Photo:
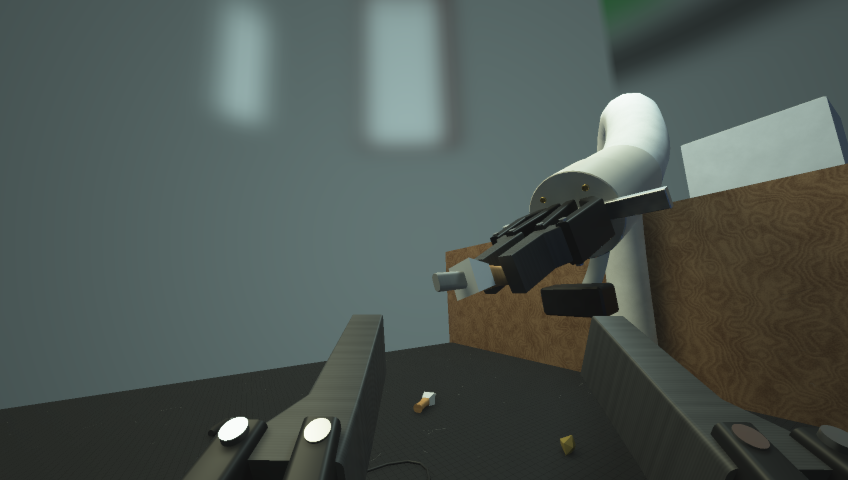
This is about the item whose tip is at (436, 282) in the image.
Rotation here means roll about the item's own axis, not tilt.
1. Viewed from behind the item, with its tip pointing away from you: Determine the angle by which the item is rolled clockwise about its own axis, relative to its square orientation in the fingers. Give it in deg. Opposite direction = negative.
15

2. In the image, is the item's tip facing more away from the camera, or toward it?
toward
